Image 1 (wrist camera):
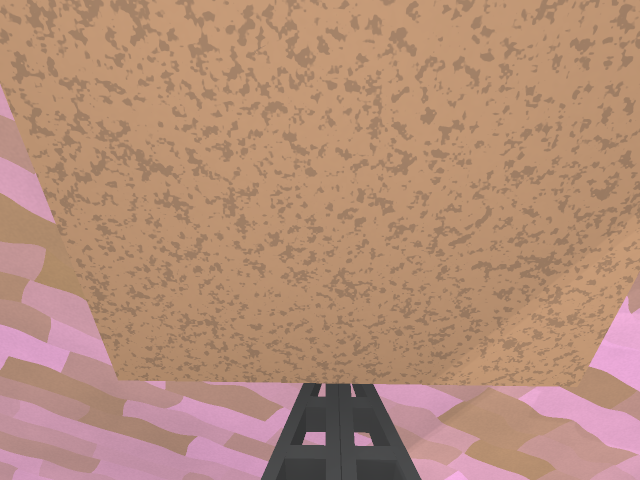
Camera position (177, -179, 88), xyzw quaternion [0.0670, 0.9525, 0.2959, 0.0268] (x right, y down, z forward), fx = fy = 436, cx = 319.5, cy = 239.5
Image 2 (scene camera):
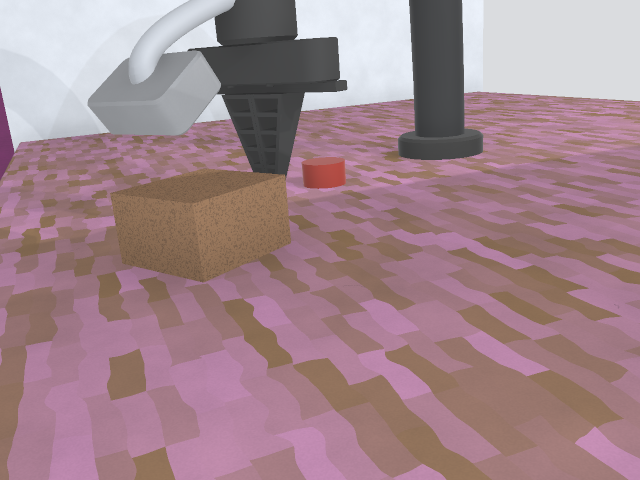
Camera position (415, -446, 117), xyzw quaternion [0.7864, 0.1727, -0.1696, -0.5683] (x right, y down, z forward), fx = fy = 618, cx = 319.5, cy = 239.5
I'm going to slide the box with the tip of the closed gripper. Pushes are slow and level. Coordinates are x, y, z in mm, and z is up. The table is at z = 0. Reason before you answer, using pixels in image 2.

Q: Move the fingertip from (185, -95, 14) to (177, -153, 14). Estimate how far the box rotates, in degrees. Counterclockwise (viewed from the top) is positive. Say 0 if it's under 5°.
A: Center of mass: (204, 219)
Path: (273, 206) to (213, 229)
The line of the push goes through the center of mass.
That leaves almost no lever to turn it.
Answer: 0
